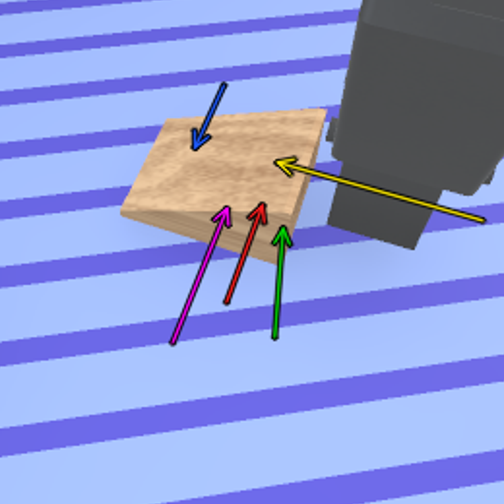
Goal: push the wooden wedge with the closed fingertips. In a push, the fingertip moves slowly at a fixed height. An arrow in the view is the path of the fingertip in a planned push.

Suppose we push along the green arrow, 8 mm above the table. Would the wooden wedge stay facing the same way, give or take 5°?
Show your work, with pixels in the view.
The push goes from (274, 337) to (283, 228).
In the view, it goes mostly up.
The center of mass is at (241, 178).
The push's line passes right of the center of mass.
Pushing up, right of the center of mass, turns it counterclockwise.
Answer: No
